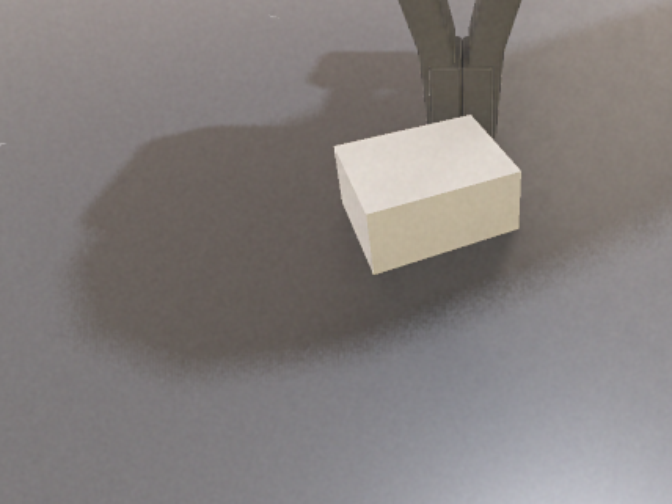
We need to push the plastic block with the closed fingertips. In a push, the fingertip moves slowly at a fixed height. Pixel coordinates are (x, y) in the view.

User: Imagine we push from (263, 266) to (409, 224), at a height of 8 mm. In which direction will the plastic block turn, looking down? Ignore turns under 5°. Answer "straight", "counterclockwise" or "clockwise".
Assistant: counterclockwise
